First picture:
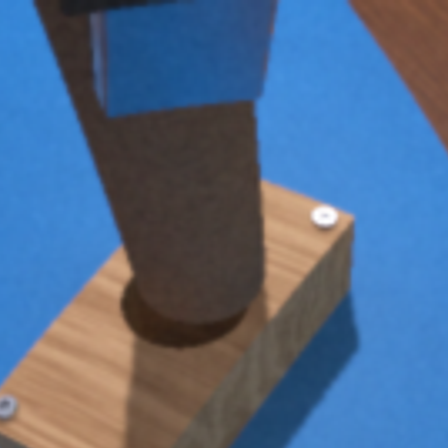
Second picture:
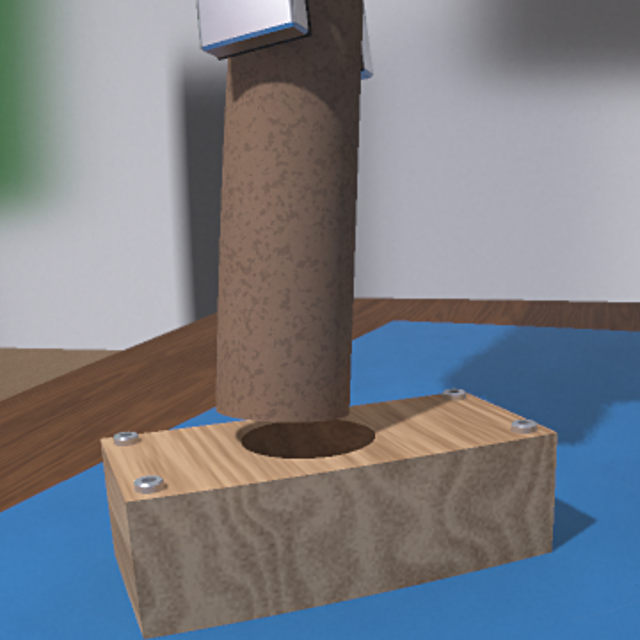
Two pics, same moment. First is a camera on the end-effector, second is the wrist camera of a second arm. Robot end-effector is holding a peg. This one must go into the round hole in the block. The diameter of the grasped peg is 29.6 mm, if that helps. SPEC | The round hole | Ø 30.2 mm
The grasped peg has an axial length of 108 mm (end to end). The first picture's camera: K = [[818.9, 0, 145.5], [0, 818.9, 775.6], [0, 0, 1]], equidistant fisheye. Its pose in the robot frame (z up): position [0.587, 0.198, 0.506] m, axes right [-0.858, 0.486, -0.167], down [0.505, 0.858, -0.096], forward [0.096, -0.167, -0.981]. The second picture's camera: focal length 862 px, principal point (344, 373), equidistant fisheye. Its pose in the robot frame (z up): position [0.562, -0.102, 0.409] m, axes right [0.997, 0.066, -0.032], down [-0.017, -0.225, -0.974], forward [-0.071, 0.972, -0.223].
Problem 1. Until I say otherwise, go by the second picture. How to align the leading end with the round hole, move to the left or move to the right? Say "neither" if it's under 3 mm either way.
Right
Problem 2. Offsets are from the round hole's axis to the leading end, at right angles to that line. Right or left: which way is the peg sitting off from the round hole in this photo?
left
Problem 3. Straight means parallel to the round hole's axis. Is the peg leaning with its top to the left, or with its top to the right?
Top to the right
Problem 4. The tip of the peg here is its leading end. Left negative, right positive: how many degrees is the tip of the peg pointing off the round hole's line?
-4°
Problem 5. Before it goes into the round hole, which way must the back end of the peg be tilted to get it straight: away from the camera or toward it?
The back end must be tilted 6° toward the camera.
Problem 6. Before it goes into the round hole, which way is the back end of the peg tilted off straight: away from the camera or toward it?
The back end is tilted 6° away from the camera.
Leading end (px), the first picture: (200, 269)
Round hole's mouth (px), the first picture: (184, 297)
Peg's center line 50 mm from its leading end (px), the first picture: (170, 125)
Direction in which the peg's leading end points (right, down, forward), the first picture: [0.16, -0.04, 0.99]
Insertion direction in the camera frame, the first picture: [0.17, 0.10, 0.98]
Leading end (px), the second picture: (282, 411)
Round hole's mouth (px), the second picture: (308, 437)
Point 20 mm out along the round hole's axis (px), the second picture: (304, 349)
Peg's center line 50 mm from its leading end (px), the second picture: (289, 184)
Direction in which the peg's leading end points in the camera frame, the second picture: [-0.03, 0.99, 0.11]
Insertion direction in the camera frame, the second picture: [0.03, 0.97, 0.22]
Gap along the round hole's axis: 6 mm
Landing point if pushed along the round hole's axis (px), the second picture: (284, 438)
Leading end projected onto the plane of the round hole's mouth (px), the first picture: (203, 286)
